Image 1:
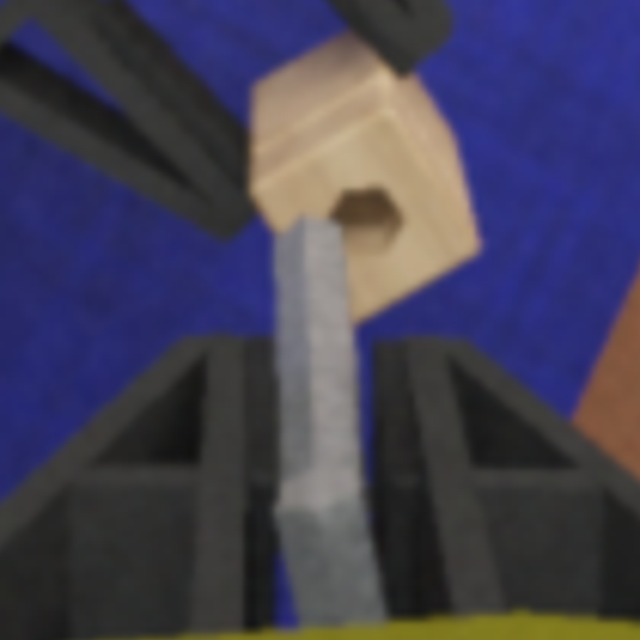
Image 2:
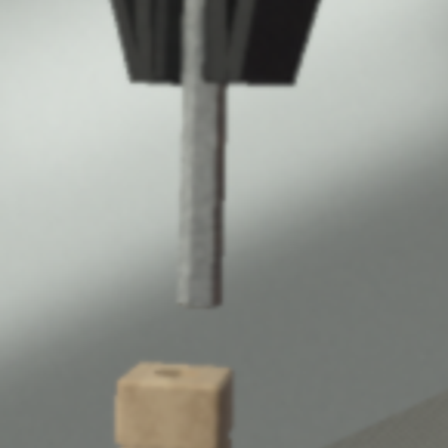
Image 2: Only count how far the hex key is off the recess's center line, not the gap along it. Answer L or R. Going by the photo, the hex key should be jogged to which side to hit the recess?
L

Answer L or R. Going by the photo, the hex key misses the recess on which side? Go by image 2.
R

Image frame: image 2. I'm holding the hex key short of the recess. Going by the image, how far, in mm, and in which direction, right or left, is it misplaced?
2 mm, right

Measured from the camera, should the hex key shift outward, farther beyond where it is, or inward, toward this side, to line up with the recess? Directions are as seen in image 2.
Outward
